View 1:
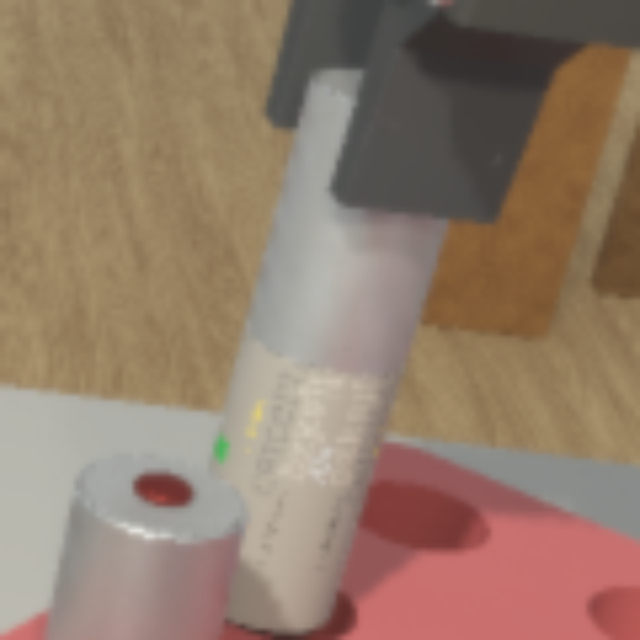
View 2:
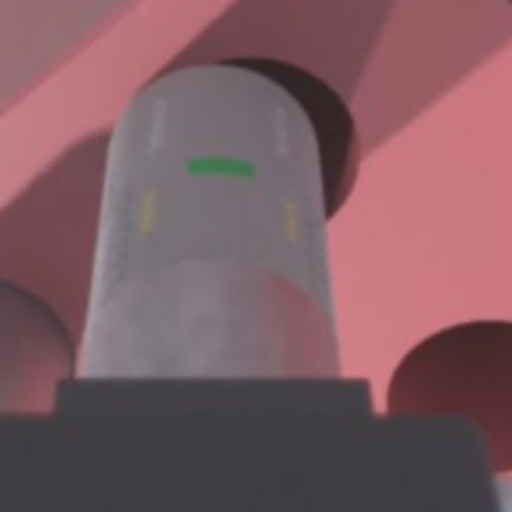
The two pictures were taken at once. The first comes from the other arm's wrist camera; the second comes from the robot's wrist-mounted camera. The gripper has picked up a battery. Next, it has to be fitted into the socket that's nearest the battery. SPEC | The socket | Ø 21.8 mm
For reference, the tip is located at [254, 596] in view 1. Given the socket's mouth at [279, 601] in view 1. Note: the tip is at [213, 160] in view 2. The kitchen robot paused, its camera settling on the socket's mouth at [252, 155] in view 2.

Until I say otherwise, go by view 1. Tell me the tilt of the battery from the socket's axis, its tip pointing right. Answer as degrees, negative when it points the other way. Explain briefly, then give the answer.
Tip at [254, 596]
50 mm back along its center line: [352, 248]
If it were straight, that would be at [339, 252]
The difference has a component of 11.4 px right
At about 8.05 px/mm, that's 11.4 / 8.05 = 1.4 mm
Its back end leans asin(1.4 / 50) = 2° that way, so its tip points left
Answer: -2
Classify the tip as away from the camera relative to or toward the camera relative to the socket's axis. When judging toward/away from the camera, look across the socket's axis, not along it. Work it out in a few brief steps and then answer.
View 1: tip at [254, 596], socket at [279, 601]
View 2: tip at [213, 160], socket at [252, 155]
Let g be the gap along the axis, d the offset away from view 1's camera, and s the offset to the right in view 1
s ≈ -3.4 mm
In view 1 it looks -0.2 mm out along the axis: 0.88 g + 0.47 d = -0.2
In view 2 it looks 0.7 mm out along the axis: 0.49 g - 0.81 d + 0.32 s = 0.7
Solving: g = 0.7 mm, d = -1.8 mm
Answer: Toward
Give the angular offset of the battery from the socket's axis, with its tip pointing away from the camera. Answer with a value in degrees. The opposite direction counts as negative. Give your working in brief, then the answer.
Tip at [254, 596]
50 mm back along its center line: [352, 248]
If it were straight, that would be at [339, 252]
The difference has a component of 8.0 px away from the camera
At about 2.78 px/mm, that's 8.0 / 2.78 = 2.9 mm
Its back end leans asin(2.9 / 50) = 3° that way, so its tip points toward the camera
Answer: -3
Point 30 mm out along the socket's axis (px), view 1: [329, 402]
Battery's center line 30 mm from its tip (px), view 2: [212, 321]
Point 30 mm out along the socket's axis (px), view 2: [240, 327]
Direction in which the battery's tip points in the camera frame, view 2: [0.00, -0.56, 0.83]
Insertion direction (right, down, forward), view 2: [0.05, -0.59, 0.80]
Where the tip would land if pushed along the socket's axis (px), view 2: [214, 156]
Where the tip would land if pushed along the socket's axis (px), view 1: [253, 601]
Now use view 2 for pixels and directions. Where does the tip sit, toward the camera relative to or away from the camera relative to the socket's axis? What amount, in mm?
Away, 0.5 mm
